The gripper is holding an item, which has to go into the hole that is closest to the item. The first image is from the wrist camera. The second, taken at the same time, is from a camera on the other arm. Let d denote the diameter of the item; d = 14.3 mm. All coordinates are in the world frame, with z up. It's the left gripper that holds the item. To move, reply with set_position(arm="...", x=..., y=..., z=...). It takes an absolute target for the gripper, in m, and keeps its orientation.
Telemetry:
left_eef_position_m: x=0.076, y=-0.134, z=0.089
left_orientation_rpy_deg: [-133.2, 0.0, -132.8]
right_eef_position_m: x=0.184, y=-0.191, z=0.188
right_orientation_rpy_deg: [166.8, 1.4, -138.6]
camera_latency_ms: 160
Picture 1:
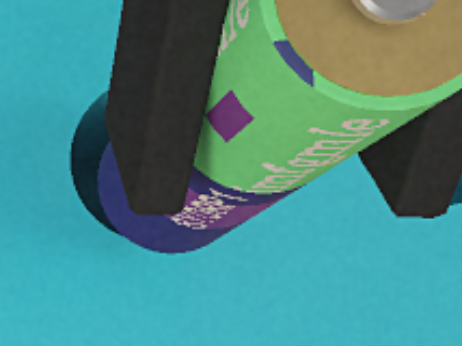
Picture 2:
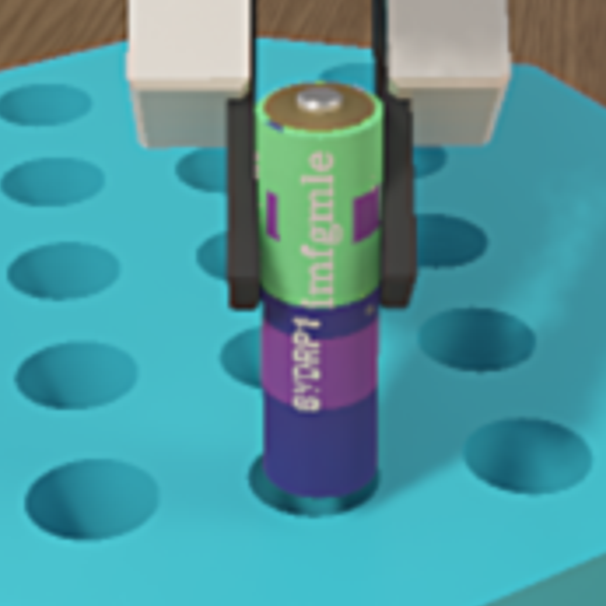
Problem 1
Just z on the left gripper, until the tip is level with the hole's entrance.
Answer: set_position(arm="left", x=0.076, y=-0.134, z=0.085)
